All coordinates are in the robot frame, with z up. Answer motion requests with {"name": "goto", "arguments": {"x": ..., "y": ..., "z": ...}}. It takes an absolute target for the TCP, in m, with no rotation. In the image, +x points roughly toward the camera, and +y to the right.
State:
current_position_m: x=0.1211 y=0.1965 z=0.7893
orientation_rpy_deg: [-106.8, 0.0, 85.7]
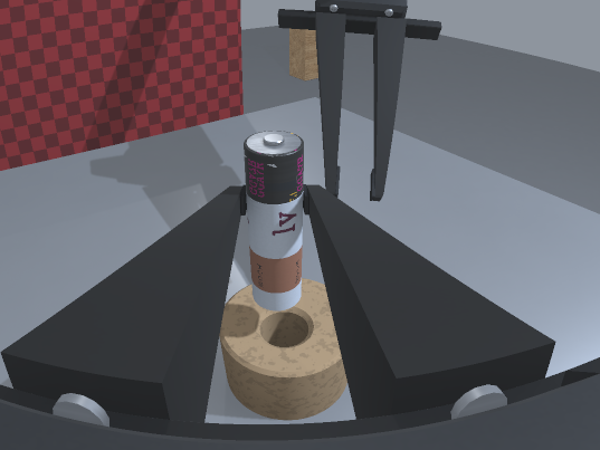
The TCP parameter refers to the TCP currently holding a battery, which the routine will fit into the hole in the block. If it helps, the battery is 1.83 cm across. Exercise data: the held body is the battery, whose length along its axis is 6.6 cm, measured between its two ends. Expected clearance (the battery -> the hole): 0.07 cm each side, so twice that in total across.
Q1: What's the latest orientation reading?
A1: [-106.8, 0.0, 85.7]

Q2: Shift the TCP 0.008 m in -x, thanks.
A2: {"name": "goto", "arguments": {"x": 0.1131, "y": 0.1965, "z": 0.7893}}

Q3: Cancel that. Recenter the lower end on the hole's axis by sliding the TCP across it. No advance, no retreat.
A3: {"name": "goto", "arguments": {"x": 0.1228, "y": 0.1990, "z": 0.7893}}
